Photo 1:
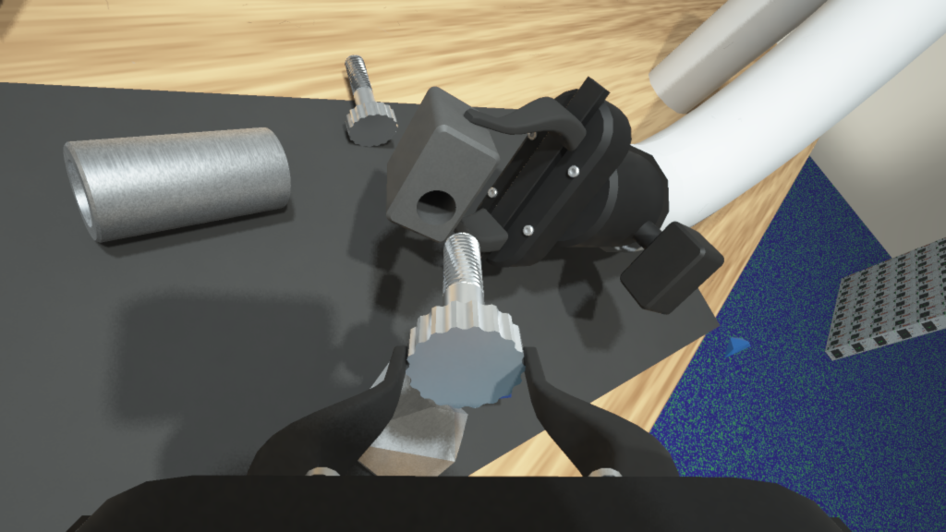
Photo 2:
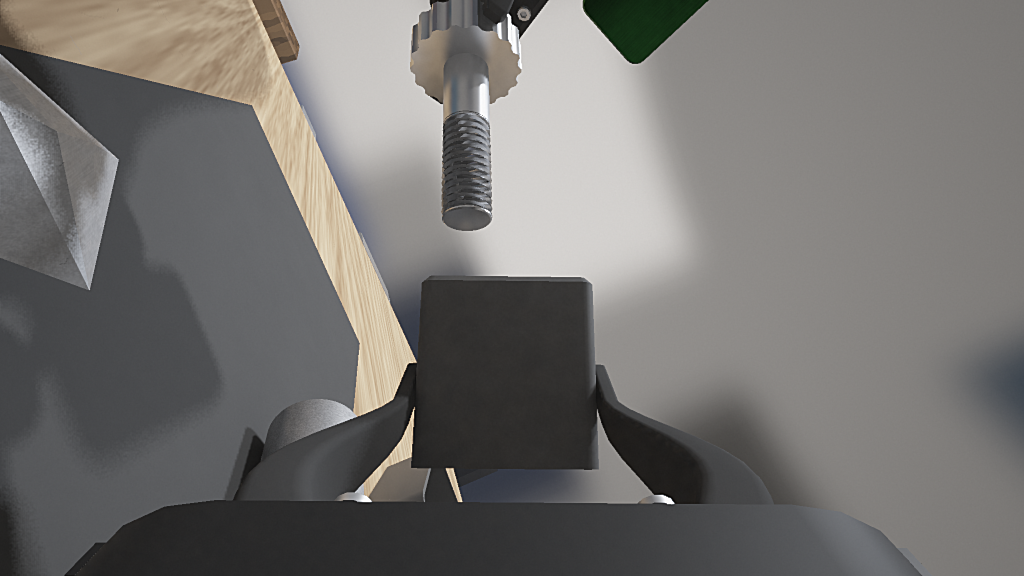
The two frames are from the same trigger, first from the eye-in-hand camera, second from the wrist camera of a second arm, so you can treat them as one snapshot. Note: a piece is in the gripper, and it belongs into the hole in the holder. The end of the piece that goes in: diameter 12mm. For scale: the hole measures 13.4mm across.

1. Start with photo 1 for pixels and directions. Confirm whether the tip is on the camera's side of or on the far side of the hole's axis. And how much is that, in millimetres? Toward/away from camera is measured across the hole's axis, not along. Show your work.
Photo 1: tip at [461, 247], hole at [436, 208]
Photo 2: tip at [467, 220], hole at [479, 287]
Let g be the gap along the axis, d the offset away from photo 1's camera, and s the offset to the right in photo 1
s ≈ 6.1 mm
In photo 1 it looks 13.6 mm out along the axis: 0.5 g + 0.87 d - 0.03 s = 13.6
In photo 2 it looks 15.3 mm out along the axis: 0.96 g + 0.16 d + 0.23 s = 15.3
Solving: g = 13.1 mm, d = 8.3 mm
Final answer: Far side, 8.3 mm
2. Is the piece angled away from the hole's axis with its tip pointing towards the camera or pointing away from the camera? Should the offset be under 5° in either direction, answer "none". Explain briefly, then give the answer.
If it were straight, the piece would be seen about 35° from end-on
It's seen about 34° from end-on
Its back end leans 35 - 34 = 1° towards the camera, so its tip points away from the camera
Final answer: none
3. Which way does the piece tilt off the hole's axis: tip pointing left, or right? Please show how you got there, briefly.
Tip at [461, 247]
50 mm back along its center line: [465, 361]
If it were straight, that would be at [484, 361]
The difference has a component of 18.5 px left
At about 4.08 px/mm, that's 18.5 / 4.08 = 4.5 mm
Its back end leans asin(4.5 / 50) = 5° that way, so its tip points right
Final answer: Right
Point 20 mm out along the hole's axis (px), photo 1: [441, 240]
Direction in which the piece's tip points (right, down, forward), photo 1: [-0.04, -0.59, 0.81]
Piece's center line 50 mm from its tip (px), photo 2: [466, 52]
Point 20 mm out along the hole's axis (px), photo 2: [481, 210]
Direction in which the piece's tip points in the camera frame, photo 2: [0.04, 0.93, -0.36]
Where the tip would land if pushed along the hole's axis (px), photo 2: [465, 274]
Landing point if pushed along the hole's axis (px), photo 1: [457, 226]
